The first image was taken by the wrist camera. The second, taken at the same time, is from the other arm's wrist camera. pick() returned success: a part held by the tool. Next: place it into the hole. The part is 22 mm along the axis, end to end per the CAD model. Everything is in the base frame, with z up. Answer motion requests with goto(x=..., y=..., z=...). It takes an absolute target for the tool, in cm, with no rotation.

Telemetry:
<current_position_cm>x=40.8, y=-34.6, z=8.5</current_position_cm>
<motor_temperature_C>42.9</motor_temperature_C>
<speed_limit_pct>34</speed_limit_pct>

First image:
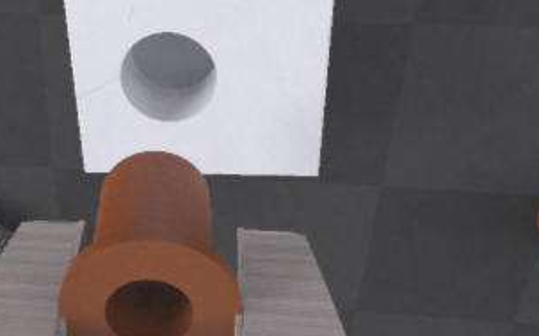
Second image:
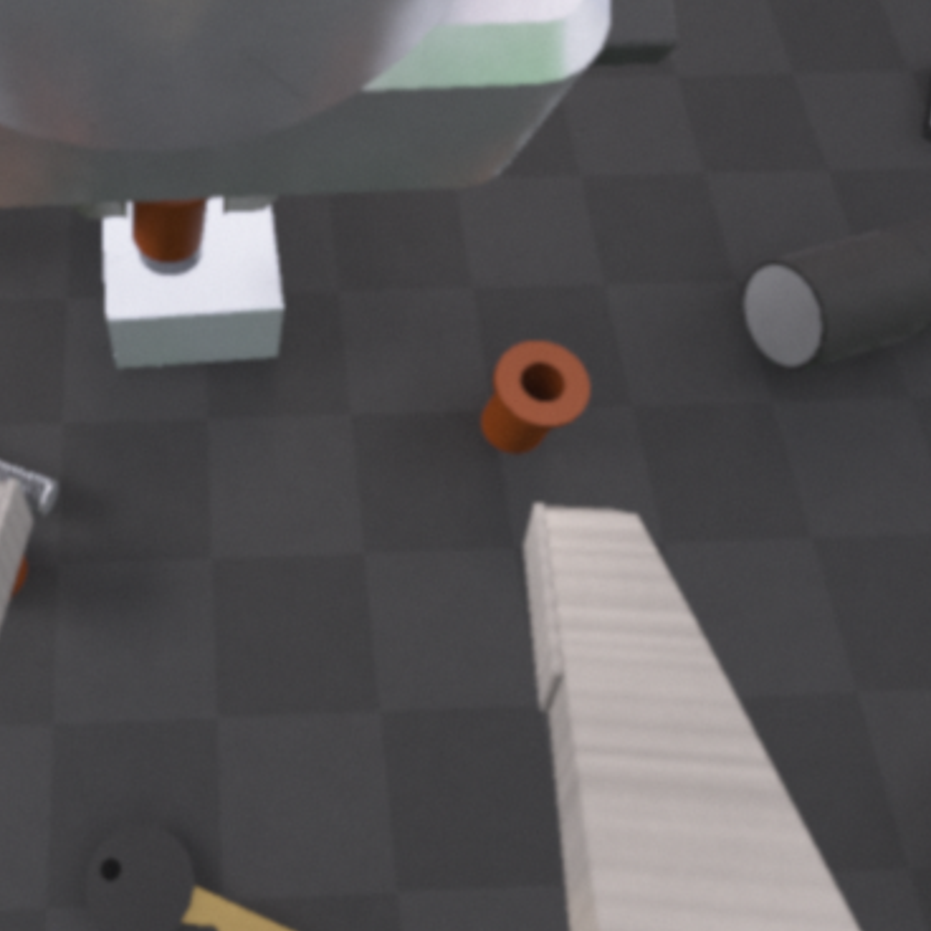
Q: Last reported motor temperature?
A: 42.9 C
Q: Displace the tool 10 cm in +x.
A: goto(x=50.8, y=-34.6, z=8.5)
